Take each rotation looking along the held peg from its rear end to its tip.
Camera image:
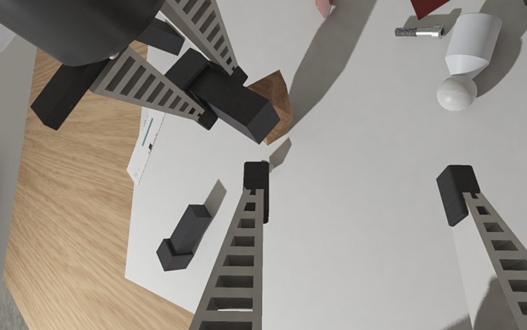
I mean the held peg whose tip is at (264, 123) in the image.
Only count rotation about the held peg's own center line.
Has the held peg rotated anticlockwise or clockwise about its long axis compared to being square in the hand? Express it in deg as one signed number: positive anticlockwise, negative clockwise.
7

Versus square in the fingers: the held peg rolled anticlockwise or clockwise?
Anticlockwise
